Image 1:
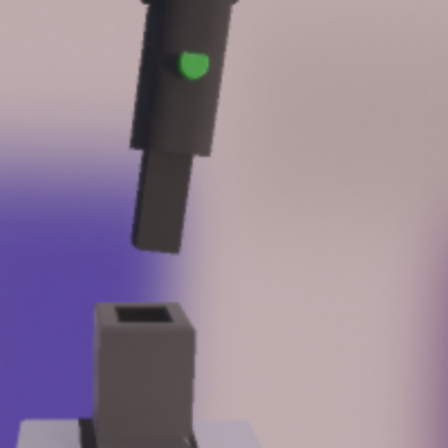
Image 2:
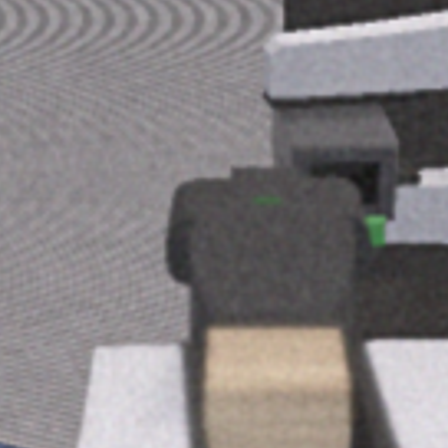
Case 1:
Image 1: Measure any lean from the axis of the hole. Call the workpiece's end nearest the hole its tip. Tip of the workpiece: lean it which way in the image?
Right
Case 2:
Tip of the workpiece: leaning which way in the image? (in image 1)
Left
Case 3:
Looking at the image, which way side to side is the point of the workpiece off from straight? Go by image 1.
Left
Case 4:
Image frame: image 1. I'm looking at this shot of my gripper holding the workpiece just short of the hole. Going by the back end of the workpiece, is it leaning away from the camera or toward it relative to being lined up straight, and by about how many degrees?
Away from the camera, 5°
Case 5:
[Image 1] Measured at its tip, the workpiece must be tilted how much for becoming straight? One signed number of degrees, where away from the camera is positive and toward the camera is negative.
+5°
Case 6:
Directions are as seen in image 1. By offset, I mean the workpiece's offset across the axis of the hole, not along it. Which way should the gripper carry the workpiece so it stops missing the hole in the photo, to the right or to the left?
It should carry it to the left.
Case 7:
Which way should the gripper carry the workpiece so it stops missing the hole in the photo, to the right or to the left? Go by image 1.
It should carry it to the left.
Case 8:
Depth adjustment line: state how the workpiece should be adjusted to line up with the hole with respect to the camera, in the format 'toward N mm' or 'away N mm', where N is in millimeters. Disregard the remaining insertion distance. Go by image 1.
toward 9 mm
